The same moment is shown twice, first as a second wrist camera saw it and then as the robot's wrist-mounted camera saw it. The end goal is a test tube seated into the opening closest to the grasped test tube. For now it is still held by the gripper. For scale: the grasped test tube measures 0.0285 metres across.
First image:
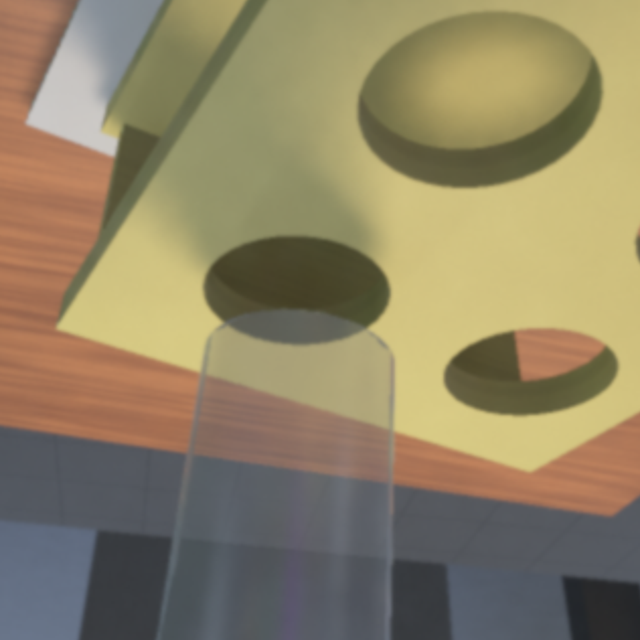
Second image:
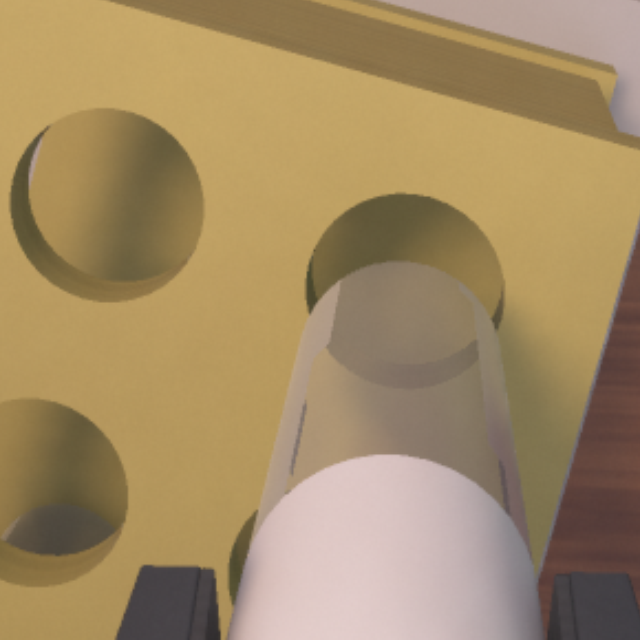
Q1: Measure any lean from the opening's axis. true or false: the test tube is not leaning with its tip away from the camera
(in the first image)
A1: true
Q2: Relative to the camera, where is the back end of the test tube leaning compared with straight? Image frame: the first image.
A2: Away from the camera
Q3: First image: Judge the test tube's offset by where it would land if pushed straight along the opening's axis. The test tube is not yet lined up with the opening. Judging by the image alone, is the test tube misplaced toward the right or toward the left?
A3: Toward the right
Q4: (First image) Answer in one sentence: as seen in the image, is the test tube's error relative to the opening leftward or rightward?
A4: Its error is rightward.
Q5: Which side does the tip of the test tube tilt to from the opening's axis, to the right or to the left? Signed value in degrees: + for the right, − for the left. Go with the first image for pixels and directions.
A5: 3
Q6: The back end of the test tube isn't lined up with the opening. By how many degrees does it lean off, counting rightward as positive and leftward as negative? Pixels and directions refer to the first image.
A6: -3°
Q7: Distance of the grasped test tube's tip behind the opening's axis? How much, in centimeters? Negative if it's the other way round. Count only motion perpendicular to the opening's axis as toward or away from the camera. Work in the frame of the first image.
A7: -0.4
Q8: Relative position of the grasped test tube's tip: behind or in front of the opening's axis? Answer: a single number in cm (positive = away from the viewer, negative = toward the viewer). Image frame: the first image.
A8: -0.4
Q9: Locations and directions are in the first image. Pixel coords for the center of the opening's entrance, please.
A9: [296, 294]
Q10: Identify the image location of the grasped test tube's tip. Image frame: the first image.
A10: [299, 355]
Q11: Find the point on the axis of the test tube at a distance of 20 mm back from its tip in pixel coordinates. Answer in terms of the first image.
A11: [287, 483]
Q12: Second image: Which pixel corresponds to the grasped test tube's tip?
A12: [399, 360]
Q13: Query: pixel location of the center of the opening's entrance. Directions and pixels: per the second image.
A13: [404, 291]
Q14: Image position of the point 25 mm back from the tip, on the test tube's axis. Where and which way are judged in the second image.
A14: [395, 451]
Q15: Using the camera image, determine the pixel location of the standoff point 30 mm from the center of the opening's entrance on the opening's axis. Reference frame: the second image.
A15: [391, 393]
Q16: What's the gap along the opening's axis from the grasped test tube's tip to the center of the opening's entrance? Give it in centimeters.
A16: 1.4 cm
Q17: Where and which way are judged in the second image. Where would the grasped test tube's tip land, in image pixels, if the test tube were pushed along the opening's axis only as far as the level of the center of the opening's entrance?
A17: [405, 316]
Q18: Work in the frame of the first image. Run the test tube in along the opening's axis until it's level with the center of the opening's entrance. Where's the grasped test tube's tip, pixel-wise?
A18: [301, 281]
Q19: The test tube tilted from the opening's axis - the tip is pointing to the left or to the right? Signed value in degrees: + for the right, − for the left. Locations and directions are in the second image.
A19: -2
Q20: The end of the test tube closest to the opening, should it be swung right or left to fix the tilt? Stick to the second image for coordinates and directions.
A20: It should be swung right.
